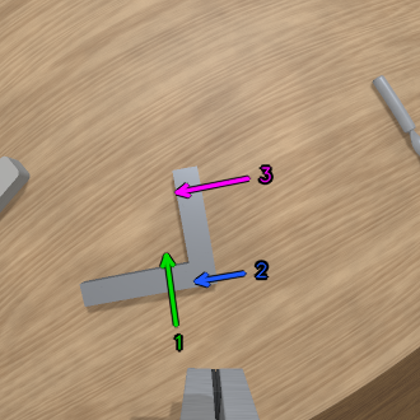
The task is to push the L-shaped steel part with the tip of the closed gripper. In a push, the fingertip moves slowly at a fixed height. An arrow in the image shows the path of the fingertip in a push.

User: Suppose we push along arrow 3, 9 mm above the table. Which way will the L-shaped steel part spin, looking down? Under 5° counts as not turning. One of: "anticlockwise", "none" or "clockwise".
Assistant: anticlockwise
